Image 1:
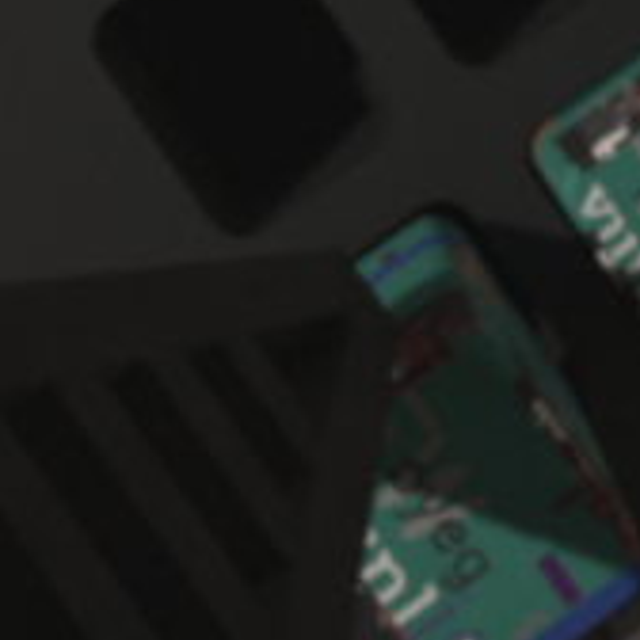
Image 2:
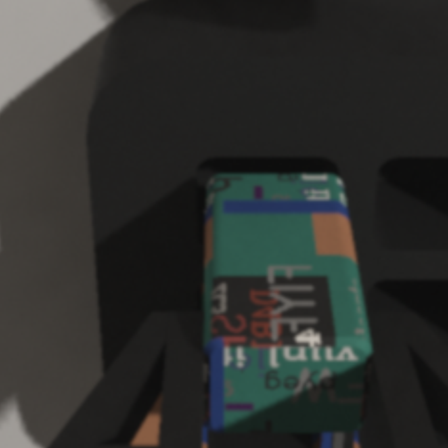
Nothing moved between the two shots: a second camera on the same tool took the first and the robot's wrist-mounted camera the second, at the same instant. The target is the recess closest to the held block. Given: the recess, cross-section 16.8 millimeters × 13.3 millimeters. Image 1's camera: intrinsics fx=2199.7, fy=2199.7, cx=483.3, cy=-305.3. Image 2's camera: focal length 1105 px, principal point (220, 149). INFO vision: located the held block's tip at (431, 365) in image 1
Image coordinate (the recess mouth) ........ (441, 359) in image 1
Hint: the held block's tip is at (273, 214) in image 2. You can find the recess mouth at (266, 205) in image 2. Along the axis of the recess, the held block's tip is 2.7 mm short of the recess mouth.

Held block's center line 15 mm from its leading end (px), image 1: (449, 439)
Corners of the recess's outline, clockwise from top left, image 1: (274, 312), (451, 184), (606, 405), (430, 535)
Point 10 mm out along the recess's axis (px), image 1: (453, 405)
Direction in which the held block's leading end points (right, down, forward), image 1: [-0.09, 0.04, 1.00]
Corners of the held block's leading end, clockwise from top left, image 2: (212, 175), (337, 175), (332, 252), (212, 252)
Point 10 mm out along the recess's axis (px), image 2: (269, 255)
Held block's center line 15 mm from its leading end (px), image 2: (279, 295)
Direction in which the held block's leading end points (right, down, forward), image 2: [0.00, -0.51, 0.86]
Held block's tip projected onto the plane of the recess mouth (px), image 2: (272, 202)
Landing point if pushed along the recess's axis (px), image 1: (428, 354)

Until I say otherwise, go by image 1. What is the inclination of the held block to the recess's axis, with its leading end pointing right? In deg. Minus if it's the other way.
0

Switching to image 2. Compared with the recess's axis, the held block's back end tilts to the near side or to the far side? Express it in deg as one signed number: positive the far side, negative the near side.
0
